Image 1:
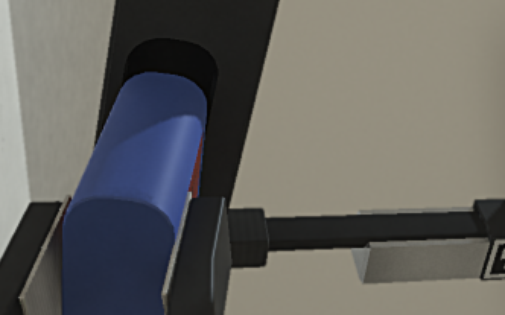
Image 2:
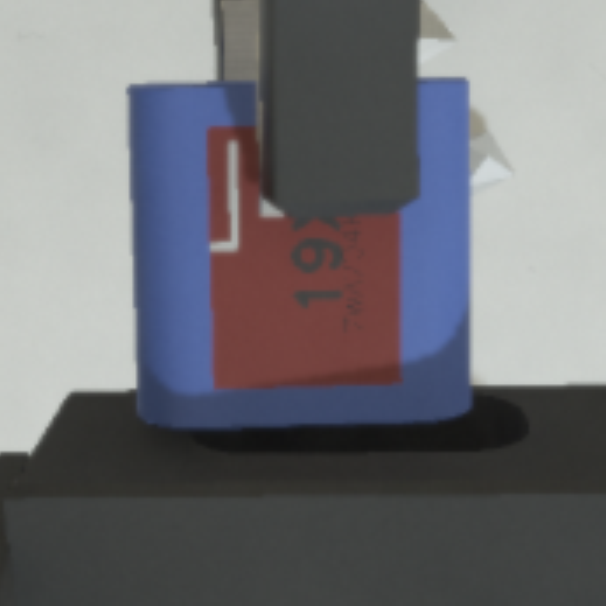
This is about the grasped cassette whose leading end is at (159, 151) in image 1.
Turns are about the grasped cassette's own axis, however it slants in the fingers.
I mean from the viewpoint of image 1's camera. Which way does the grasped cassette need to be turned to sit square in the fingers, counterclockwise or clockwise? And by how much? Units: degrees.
10 degrees counterclockwise
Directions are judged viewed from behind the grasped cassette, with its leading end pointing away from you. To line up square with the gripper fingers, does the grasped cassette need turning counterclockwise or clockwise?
counterclockwise
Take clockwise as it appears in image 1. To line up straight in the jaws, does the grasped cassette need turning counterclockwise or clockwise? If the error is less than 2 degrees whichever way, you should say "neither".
counterclockwise
